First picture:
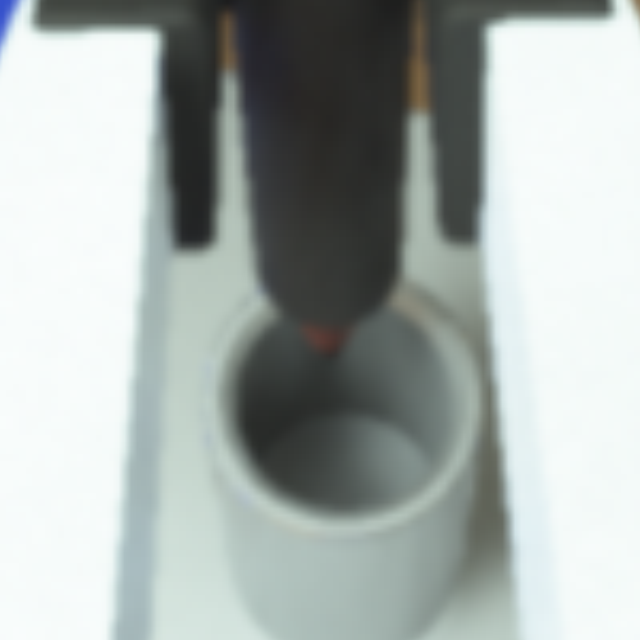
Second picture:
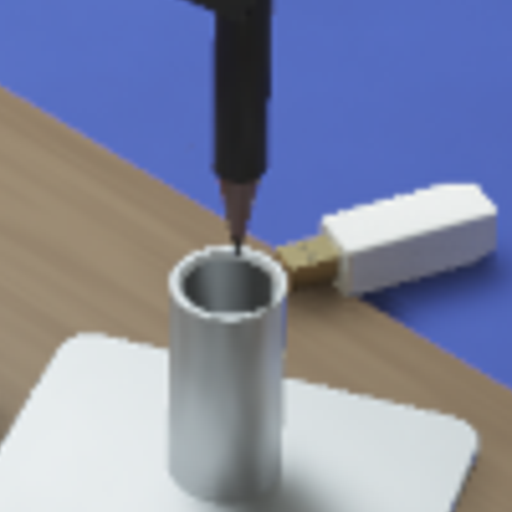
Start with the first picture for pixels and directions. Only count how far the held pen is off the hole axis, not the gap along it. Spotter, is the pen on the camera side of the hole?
No

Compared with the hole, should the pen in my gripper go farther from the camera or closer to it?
It should go closer to the camera.

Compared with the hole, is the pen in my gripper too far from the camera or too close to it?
It's too far from the camera.

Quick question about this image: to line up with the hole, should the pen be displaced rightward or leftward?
It should be displaced rightward.
